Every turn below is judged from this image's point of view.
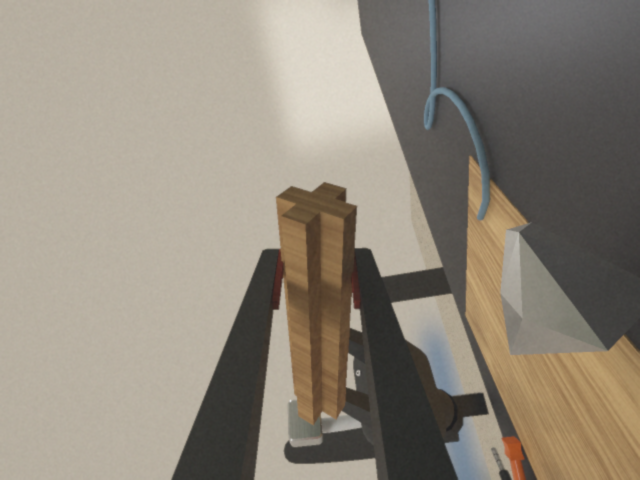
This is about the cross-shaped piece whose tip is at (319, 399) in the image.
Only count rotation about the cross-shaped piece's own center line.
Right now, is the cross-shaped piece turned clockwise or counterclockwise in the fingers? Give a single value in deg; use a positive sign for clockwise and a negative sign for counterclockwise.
32

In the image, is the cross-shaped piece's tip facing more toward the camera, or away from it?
away
